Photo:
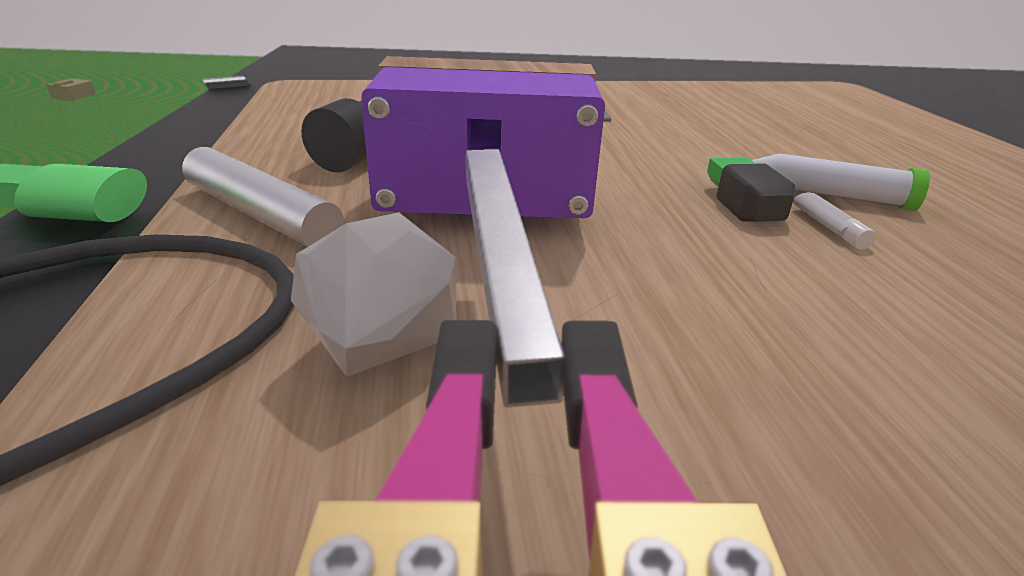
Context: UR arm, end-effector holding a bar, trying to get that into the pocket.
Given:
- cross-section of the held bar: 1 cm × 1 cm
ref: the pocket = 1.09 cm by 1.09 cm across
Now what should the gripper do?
Swing the bar's tail end 8 deg left, pivoting on its leading end. Move the bar 0.9 mm left and 1.7 mm closer to the camera. Then push it straight in.
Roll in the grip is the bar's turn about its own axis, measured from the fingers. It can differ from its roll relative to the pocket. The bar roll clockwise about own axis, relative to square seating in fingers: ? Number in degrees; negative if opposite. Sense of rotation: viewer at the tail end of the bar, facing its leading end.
0
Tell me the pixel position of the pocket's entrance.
[484, 136]
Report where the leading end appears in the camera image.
[483, 166]
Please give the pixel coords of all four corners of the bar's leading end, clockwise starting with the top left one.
[465, 150], [500, 149], [500, 181], [466, 183]
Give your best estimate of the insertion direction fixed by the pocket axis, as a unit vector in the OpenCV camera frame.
[0.00, -0.52, 0.85]
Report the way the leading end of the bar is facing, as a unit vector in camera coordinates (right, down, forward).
[-0.13, -0.54, 0.83]
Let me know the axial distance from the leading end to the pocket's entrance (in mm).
22.3 mm
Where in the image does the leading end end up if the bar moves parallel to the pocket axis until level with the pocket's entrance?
[486, 141]
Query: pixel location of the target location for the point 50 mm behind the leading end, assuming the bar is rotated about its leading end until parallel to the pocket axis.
[472, 246]
